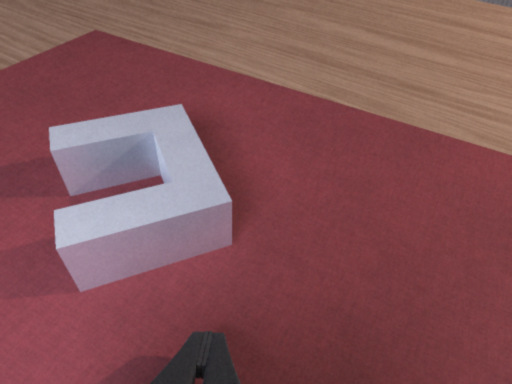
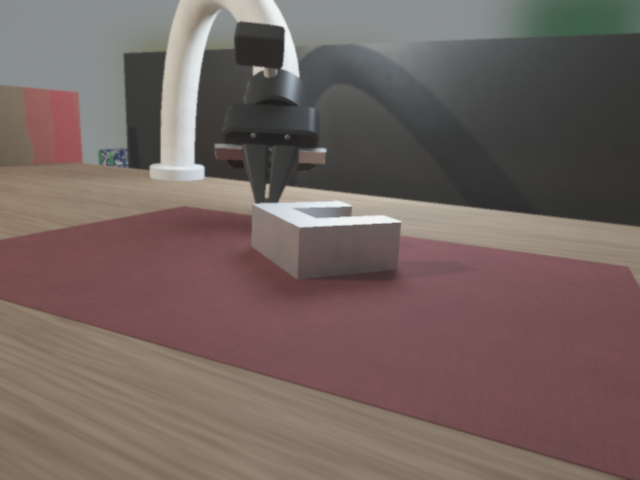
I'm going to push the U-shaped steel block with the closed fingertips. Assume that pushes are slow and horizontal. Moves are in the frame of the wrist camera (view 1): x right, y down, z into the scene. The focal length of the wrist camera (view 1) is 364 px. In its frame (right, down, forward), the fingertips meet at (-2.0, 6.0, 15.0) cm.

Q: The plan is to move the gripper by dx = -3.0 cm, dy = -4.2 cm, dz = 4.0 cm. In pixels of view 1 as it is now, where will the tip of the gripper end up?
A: (161, 226)

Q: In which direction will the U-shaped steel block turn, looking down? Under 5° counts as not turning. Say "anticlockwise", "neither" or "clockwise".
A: neither
